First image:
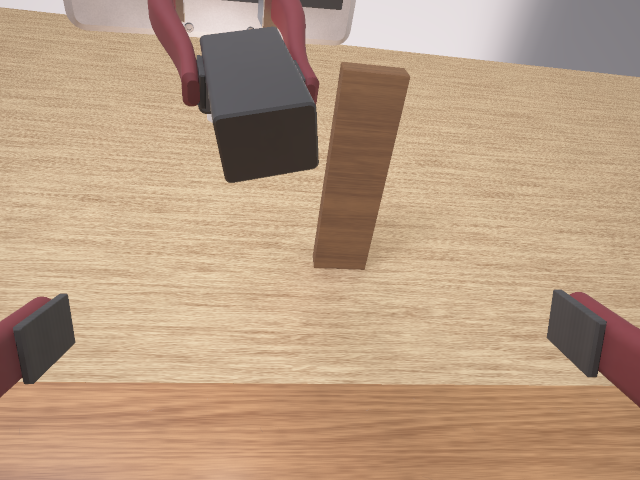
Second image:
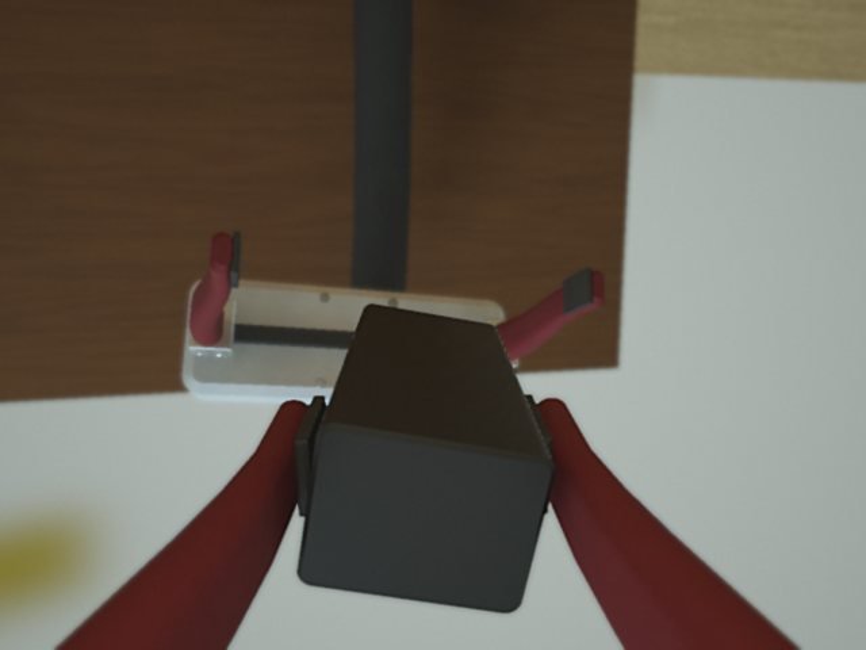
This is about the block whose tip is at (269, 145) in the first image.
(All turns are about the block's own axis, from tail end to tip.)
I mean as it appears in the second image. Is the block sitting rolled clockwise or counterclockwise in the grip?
clockwise
